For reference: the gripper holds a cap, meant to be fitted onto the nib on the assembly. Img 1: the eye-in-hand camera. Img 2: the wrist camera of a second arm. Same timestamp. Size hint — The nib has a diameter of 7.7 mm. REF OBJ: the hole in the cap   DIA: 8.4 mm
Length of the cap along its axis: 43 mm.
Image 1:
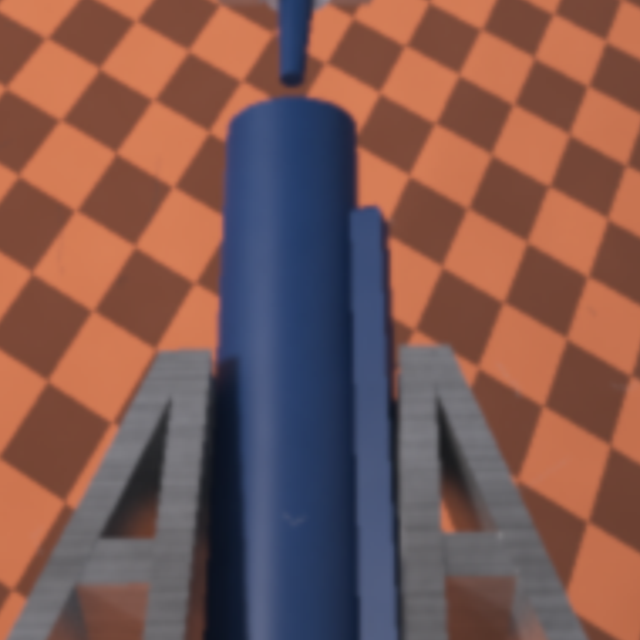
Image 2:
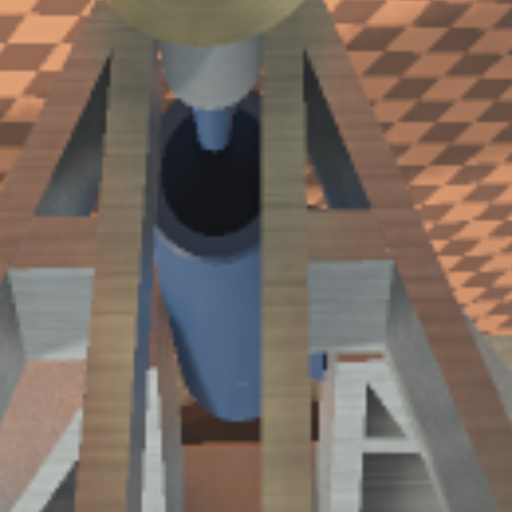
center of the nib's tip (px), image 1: [292, 79]
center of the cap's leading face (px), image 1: [292, 126]
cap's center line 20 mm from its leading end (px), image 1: [289, 372]
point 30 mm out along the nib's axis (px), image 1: [274, 429]
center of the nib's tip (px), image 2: [214, 133]
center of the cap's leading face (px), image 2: [218, 168]
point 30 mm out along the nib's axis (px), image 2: [220, 326]
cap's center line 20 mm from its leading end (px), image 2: [230, 257]
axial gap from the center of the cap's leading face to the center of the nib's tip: 0.5 cm
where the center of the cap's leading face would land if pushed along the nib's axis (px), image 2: [217, 133]
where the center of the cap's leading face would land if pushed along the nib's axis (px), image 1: [294, 79]
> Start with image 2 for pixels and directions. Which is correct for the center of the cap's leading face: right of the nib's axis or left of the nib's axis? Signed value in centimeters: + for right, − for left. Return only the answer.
0.0
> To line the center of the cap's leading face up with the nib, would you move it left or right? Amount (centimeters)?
0.0 cm
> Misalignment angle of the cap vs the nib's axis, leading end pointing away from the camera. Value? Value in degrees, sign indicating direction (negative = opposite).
-8
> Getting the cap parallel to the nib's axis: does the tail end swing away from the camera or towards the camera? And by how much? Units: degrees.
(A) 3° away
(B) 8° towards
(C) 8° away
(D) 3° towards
B
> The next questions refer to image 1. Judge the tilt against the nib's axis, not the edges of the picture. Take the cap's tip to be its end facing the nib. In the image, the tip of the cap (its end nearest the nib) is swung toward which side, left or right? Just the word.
left
